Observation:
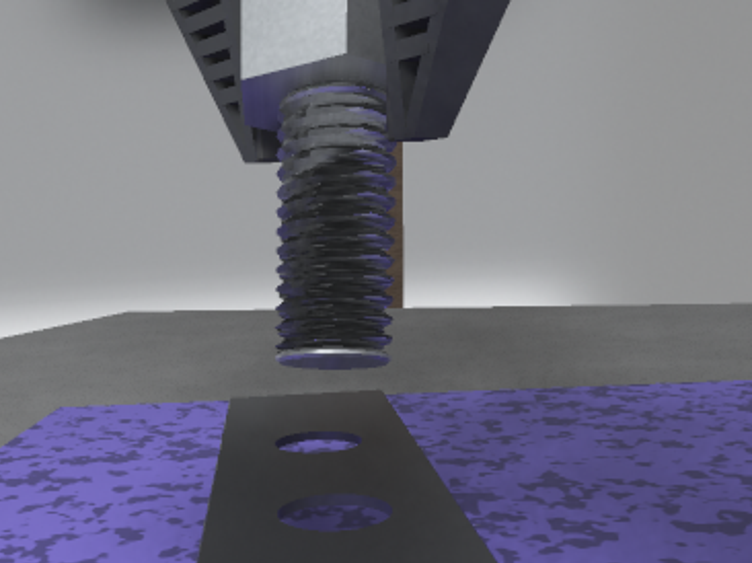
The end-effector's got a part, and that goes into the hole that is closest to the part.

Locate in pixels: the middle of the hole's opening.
(334, 511)
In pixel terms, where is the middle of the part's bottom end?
(333, 363)
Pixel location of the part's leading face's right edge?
(387, 363)
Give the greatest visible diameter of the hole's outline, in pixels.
115 px
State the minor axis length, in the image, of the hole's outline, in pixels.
37 px
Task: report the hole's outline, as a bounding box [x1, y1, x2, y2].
[277, 493, 392, 530]
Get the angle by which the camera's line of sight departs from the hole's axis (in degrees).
71°
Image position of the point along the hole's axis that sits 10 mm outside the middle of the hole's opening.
(332, 456)
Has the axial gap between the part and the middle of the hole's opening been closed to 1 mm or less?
No
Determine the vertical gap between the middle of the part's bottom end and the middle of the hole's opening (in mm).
26 mm
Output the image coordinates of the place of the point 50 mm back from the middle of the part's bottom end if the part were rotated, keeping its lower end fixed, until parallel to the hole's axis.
(322, 30)
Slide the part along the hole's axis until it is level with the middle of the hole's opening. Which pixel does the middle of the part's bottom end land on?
(338, 512)
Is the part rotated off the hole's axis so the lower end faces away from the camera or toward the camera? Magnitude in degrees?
Toward, 16°
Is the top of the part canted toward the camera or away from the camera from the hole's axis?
Away
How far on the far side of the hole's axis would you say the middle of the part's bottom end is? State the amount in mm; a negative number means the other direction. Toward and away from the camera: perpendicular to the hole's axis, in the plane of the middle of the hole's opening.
-1
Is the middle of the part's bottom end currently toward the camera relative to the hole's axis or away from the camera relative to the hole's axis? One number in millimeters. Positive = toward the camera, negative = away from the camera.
1
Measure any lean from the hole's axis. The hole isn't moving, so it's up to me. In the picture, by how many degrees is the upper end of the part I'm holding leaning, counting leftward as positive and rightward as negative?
-3°
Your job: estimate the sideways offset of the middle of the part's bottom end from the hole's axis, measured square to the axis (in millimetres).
1 mm
